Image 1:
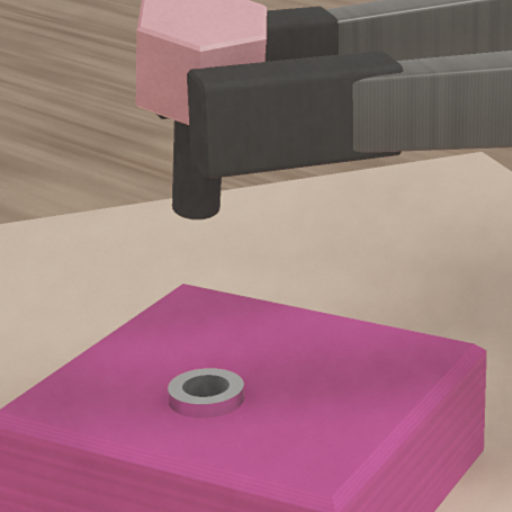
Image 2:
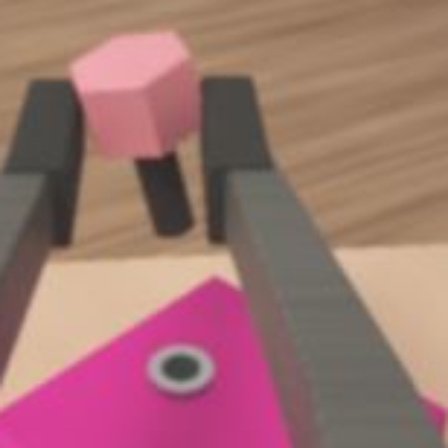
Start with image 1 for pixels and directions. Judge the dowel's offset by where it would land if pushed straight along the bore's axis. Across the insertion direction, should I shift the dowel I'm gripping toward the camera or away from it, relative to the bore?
I should shift it away from the camera.
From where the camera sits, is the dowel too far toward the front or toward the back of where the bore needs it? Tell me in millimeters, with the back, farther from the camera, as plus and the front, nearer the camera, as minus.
-1.0 mm
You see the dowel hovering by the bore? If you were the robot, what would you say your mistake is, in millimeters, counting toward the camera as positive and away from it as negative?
+1.0 mm
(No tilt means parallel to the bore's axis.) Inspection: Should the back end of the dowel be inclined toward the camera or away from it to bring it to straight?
The back end should be inclined 12° away from the camera.
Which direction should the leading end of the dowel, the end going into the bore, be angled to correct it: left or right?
right
